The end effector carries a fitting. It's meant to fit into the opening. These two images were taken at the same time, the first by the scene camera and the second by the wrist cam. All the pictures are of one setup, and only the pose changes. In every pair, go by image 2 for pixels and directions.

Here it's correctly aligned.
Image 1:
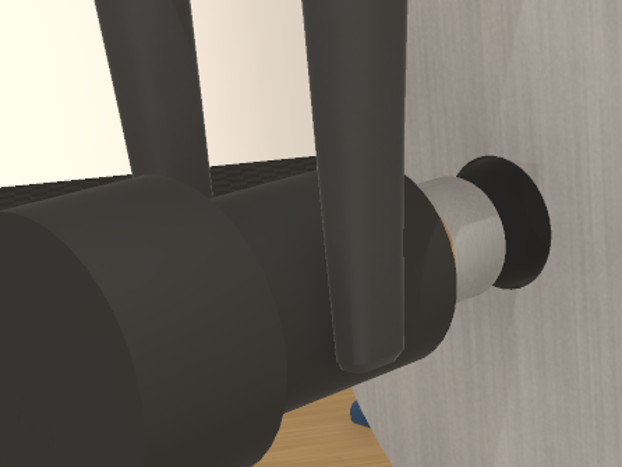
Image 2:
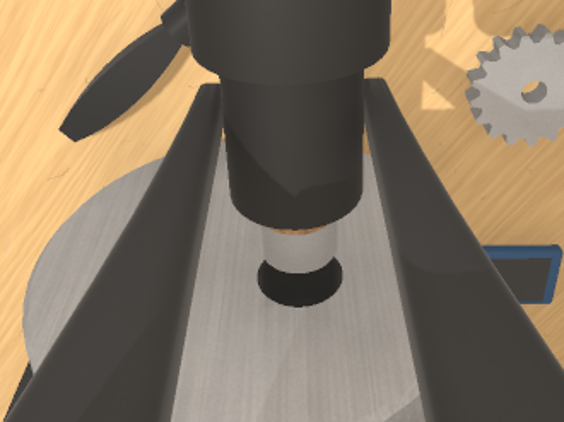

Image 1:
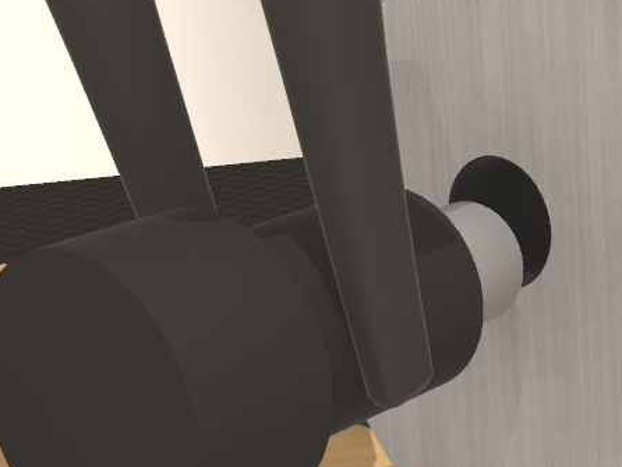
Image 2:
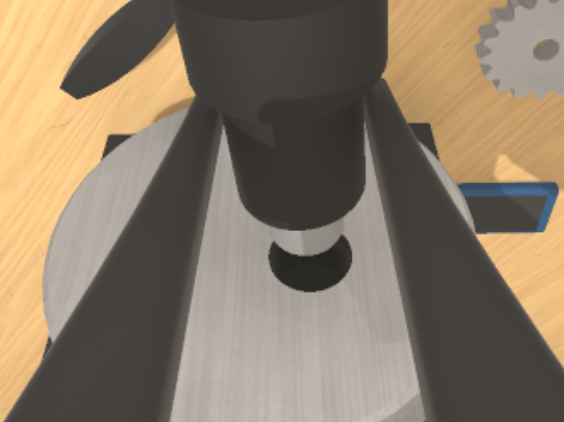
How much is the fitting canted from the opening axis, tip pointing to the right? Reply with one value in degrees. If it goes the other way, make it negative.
3

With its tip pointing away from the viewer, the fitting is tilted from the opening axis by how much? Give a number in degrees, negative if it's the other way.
0

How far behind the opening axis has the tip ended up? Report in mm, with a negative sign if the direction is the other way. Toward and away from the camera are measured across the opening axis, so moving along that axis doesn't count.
5
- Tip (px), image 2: [307, 226]
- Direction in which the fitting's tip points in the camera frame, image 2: [0.08, 0.79, 0.61]
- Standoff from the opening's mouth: 7 mm

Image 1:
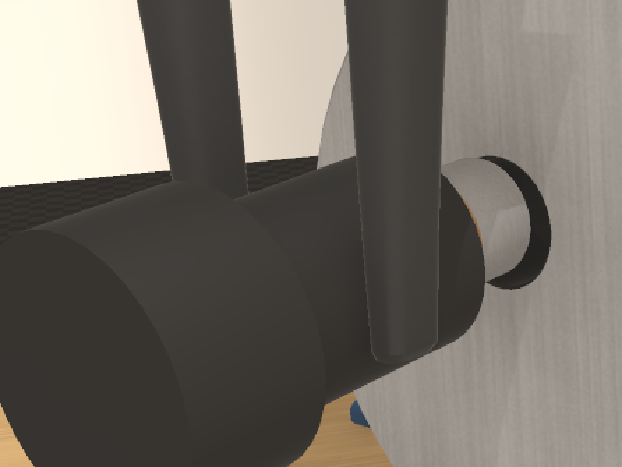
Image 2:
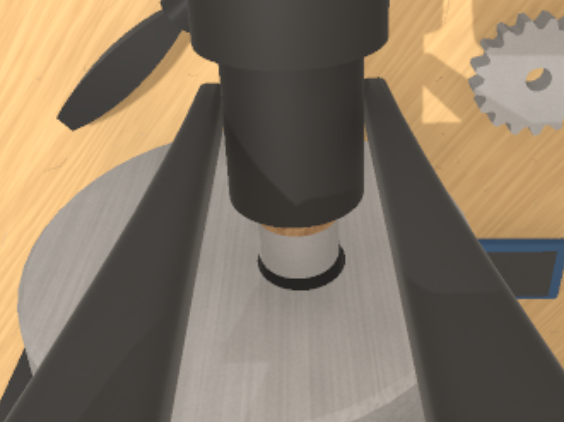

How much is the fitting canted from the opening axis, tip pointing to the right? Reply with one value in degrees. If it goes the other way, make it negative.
0

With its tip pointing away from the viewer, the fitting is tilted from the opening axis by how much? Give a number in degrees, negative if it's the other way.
-4

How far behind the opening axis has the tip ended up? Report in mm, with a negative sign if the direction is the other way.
-2
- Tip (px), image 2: [299, 253]
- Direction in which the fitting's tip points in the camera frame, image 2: [0.03, 0.94, 0.35]
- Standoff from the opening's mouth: 4 mm

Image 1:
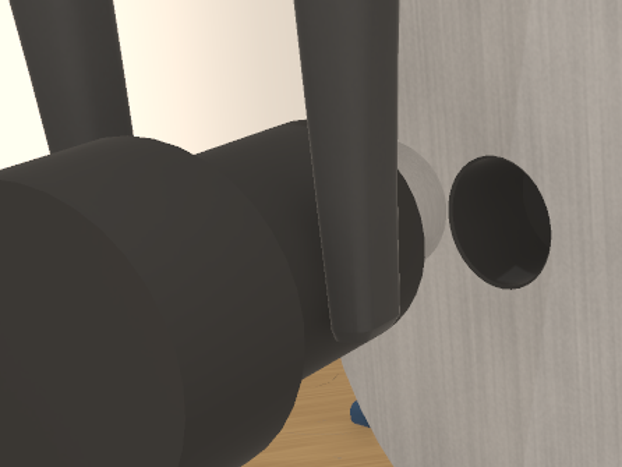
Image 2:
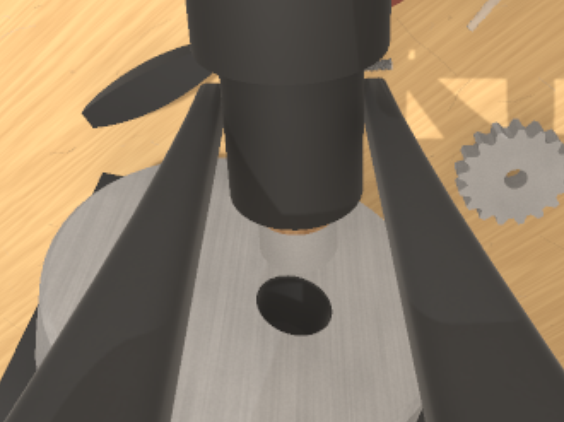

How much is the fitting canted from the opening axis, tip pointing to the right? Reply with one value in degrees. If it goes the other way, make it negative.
14

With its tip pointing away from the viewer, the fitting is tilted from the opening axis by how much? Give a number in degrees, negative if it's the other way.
3

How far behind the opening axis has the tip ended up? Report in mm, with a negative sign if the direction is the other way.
-12
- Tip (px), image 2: [298, 247]
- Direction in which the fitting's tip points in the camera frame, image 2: [0.03, 0.90, 0.43]
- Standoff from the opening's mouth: 32 mm
